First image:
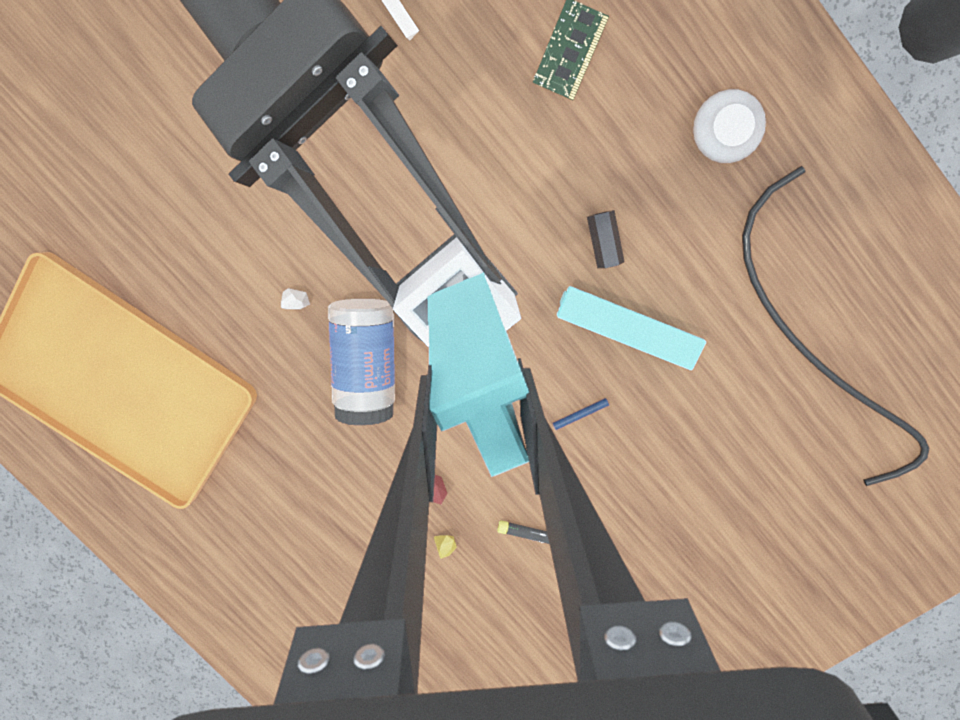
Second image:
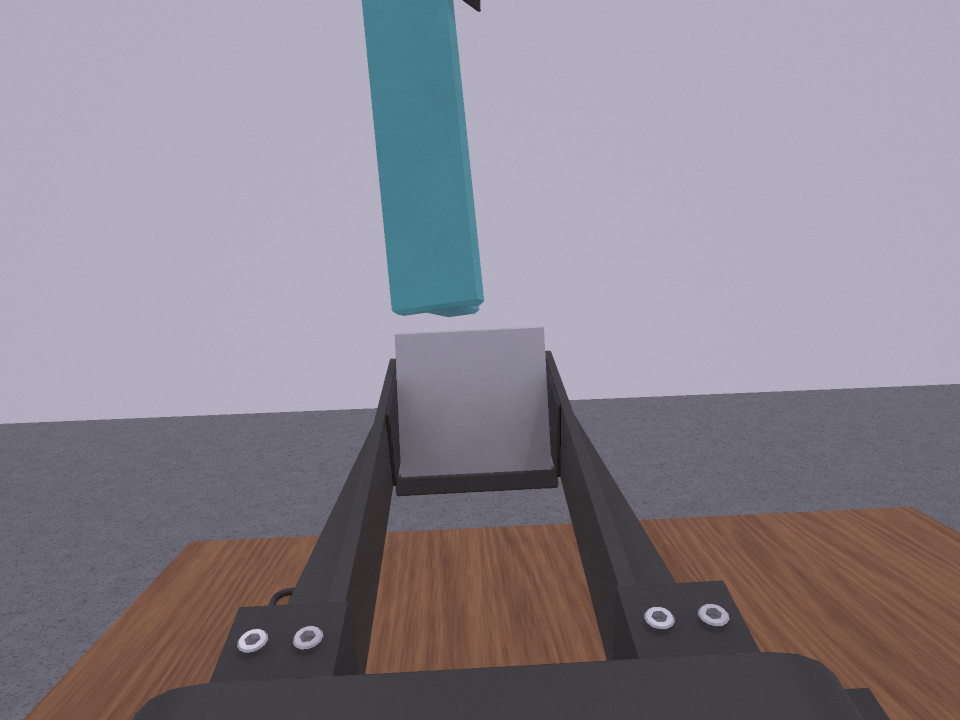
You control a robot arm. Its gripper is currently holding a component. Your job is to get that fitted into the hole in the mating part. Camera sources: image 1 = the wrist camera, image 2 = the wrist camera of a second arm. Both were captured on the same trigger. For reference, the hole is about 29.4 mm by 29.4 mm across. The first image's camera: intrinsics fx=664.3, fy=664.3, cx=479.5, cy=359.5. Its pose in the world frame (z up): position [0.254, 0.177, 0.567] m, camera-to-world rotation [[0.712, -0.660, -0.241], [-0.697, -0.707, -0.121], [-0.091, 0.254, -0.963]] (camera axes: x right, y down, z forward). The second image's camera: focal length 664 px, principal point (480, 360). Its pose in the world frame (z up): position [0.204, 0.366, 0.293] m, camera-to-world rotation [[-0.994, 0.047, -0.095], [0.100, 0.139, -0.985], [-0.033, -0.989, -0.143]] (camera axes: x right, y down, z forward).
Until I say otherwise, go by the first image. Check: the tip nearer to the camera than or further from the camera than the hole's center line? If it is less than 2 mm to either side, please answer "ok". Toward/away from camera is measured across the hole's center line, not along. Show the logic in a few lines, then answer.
The first image: tip at (467, 310), hole at (457, 314)
The second image: tip at (449, 312), hole at (469, 335)
Let g be the gap along the axis, d the offset away from the first image's camera, and s the offset to the right in the first image
s ≈ 4.3 mm
In the first image it looks -1.7 mm out along the axis: 0.31 g + 0.95 d - 0.02 s = -1.7
In the second image it looks 7.2 mm out along the axis: 1.0 g - 0.06 d - 0.05 s = 7.2
Solving: g = 7.2 mm, d = -4.0 mm
Answer: nearer

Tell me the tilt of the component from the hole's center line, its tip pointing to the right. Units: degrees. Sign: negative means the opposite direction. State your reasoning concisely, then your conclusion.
Tip at (467, 310)
50 mm back along its center line: (475, 347)
If it were straight, that would be at (469, 350)
The difference has a component of 6.1 px to the right
At about 2.67 px/mm, that's 6.1 / 2.67 = 2.3 mm
Its tail end leans asin(2.3 / 50) = 3° that way, so its tip points to the left
Answer: -3

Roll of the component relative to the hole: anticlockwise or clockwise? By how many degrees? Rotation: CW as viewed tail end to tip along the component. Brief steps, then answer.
Across its tip, its midline runs from (442, 320) to (491, 299)
Matched to the hole, that would run from (446, 327) to (487, 292)
So it's rolled about 18° clockwise
Answer: 18° clockwise

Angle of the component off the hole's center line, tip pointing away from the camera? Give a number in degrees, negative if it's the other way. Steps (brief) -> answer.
If it were straight, the component would be seen about 18° from end-on
It's seen about 17° from end-on
Its tail end leans 18 - 17 = 1° nearer to the camera, so its tip points further from the camera
Answer: +1
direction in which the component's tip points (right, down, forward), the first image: [-0.08, -0.35, 0.93]
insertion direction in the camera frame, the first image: [-0.03, -0.38, 0.93]
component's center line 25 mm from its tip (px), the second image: (441, 232)
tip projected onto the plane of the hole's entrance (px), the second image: (450, 335)
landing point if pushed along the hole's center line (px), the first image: (466, 305)
